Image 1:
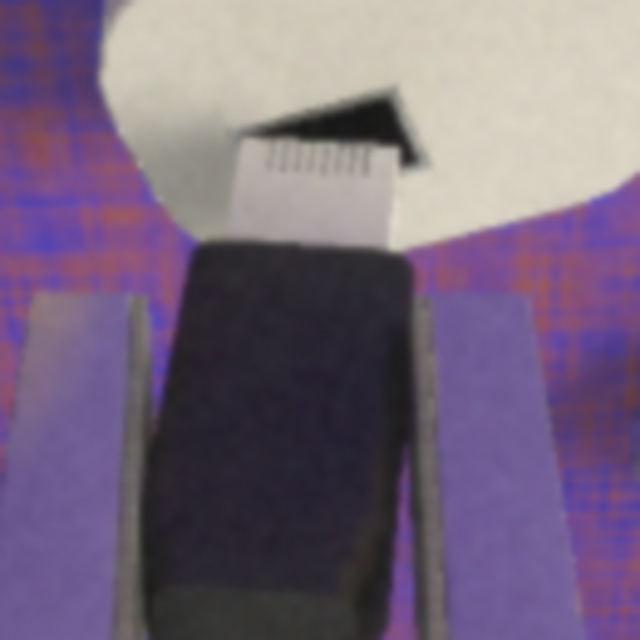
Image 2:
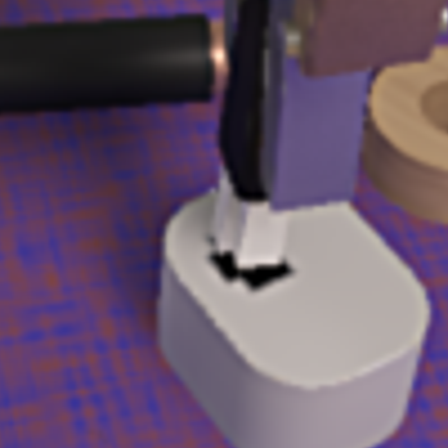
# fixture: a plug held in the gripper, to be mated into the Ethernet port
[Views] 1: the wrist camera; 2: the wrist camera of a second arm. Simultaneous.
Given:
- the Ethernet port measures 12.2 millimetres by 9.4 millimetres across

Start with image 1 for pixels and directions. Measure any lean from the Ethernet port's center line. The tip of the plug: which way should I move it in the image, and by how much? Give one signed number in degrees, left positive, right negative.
4°
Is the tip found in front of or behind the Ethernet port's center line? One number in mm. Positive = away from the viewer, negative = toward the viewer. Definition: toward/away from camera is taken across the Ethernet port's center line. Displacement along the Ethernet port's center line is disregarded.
+0.2
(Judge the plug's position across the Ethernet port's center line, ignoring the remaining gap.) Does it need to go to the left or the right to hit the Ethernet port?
right
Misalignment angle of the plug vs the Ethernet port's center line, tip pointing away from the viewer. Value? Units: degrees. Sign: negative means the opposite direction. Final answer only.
+4
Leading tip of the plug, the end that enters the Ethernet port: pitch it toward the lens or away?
Toward the lens
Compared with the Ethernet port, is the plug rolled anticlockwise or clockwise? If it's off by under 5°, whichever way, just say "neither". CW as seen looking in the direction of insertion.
clockwise
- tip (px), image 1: (320, 176)
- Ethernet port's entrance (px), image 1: (329, 149)
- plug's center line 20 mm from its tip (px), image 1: (295, 352)
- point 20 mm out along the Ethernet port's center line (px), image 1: (326, 337)
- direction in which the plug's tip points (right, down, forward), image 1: [0.10, -0.63, 0.77]
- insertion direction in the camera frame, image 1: [0.02, -0.69, 0.72]
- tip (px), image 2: (249, 240)
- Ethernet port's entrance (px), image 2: (250, 254)
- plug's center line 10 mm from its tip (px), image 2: (258, 193)
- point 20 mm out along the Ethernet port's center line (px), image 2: (261, 167)
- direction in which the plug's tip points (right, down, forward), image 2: [-0.03, 0.73, 0.69]
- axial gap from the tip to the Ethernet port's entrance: 2.8 mm
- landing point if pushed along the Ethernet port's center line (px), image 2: (247, 251)
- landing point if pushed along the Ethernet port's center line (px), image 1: (320, 151)
